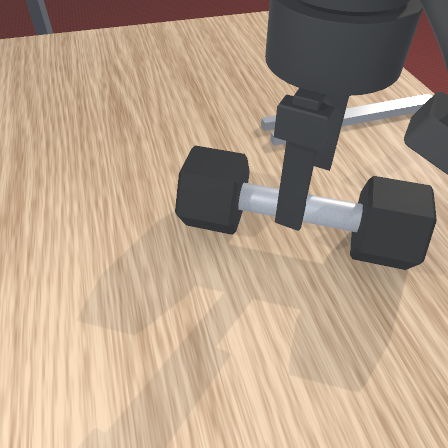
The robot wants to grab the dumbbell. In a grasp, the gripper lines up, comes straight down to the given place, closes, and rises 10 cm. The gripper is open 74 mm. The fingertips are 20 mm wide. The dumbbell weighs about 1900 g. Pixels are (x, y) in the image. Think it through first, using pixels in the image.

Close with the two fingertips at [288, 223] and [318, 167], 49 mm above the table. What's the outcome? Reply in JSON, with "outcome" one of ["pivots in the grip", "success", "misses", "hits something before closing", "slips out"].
Way in: clear.
Between the pads: nothing. They close 5 mm short of it.
Answer: {"outcome": "misses"}
